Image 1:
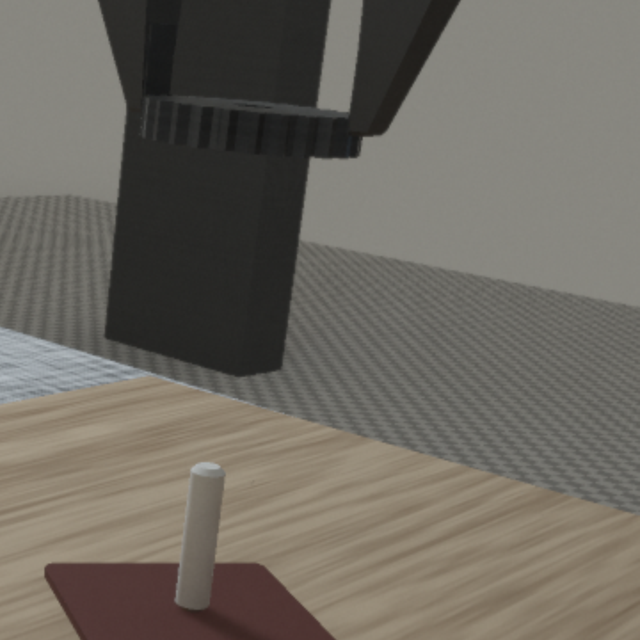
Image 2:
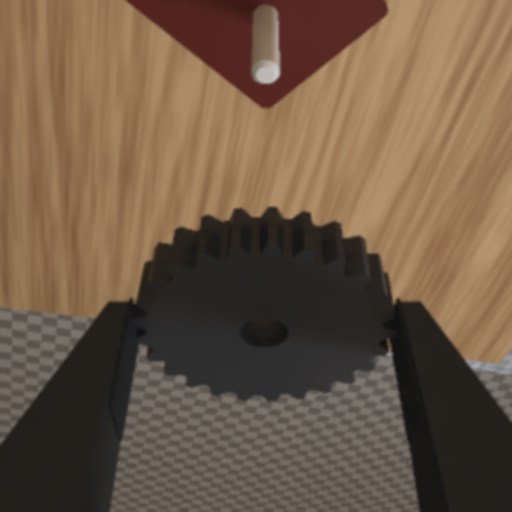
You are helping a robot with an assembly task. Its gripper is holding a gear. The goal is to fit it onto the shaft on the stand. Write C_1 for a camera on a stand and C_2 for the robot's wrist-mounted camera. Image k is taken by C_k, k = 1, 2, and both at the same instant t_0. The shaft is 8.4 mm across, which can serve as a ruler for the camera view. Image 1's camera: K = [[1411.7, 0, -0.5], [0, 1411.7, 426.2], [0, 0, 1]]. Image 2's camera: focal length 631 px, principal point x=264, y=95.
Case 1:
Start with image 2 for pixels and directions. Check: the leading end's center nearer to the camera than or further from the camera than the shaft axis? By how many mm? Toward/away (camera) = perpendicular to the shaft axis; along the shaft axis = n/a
0.3 mm further
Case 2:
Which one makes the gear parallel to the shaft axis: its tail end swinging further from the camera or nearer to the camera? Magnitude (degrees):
0°
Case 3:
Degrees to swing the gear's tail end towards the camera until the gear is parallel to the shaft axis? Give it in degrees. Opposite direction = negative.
0
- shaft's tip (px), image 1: x=208, y=465
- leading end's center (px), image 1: x=248, y=145
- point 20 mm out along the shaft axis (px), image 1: x=218, y=385
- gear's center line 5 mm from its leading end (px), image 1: x=251, y=122
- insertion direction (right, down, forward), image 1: [-0.08, 0.96, 0.28]
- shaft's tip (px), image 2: x=265, y=74
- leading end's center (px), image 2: x=264, y=294
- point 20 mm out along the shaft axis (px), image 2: x=265, y=117
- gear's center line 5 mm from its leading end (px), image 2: x=264, y=316
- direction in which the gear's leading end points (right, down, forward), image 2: [0.01, -0.59, 0.81]
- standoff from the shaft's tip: 75.9 mm
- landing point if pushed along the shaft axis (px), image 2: x=265, y=75
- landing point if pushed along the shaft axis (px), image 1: x=209, y=465
